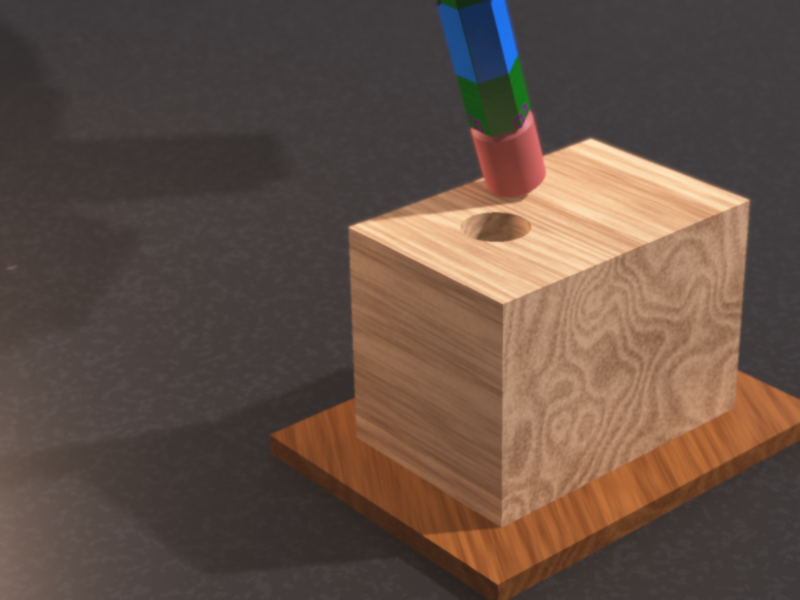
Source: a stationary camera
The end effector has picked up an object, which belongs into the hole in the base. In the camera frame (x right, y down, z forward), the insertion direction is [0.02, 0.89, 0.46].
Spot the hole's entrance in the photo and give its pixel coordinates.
(495, 226)
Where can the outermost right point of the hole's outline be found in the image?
(531, 226)
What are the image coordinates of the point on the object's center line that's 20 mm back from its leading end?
(491, 82)
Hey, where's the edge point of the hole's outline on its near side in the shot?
(495, 242)
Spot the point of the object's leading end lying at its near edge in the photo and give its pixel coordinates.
(518, 196)
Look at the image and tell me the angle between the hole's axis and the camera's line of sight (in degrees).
65
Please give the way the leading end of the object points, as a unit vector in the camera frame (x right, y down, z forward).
[0.24, 0.73, 0.64]
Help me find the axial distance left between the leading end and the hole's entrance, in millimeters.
1.4
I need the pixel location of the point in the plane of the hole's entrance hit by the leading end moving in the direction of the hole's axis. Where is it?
(516, 189)
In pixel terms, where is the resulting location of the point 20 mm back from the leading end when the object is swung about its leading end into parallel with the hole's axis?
(518, 64)
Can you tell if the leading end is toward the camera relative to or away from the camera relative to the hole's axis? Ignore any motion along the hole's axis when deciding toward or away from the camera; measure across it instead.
away
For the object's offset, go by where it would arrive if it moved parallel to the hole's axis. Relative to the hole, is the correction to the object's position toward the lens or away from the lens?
Toward the lens
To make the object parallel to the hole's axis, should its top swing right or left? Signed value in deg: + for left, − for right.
-12
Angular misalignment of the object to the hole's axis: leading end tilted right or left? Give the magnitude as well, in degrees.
12° right
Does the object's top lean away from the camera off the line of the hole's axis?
no
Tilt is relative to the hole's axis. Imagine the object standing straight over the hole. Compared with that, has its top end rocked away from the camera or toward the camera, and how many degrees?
Toward the camera, 15 degrees.
